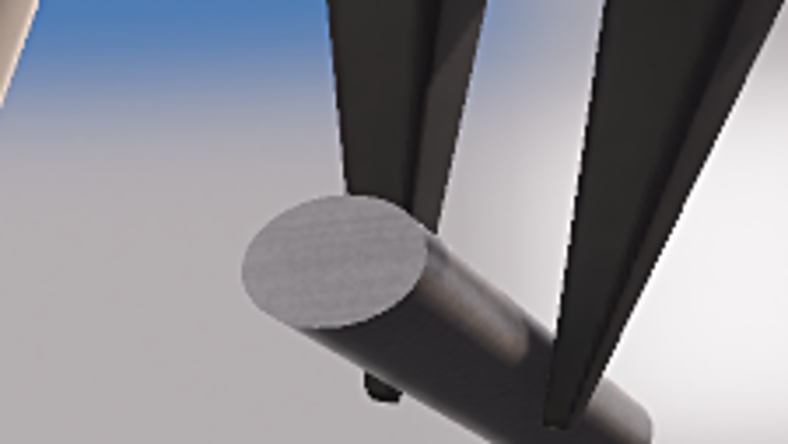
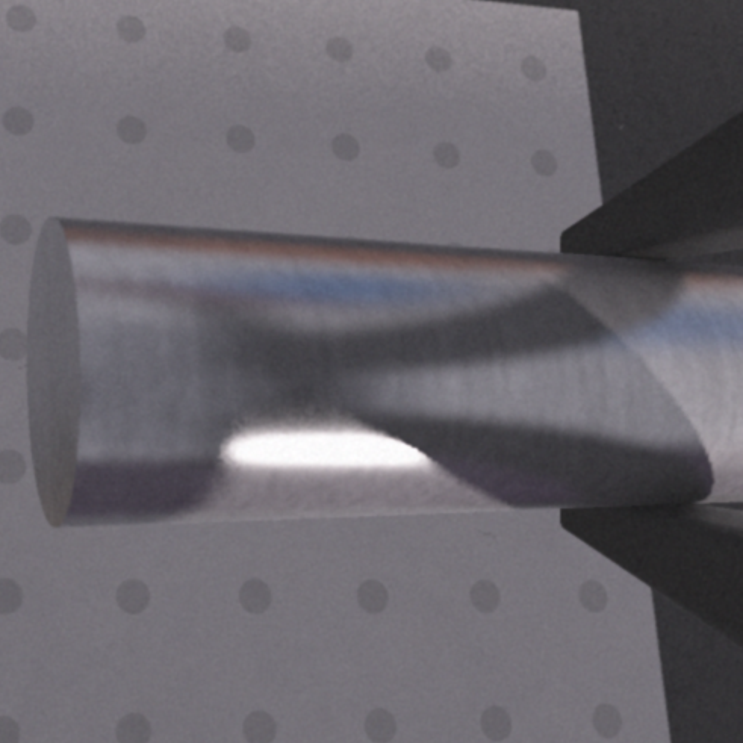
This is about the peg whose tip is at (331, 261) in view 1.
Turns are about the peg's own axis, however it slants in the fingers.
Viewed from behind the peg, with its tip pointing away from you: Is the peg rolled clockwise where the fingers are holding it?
yes
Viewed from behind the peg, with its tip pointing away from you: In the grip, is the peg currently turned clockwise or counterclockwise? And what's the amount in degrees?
clockwise, 12°
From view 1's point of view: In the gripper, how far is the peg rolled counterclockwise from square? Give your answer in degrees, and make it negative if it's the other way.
12
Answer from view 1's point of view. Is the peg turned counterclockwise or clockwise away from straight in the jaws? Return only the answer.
counterclockwise
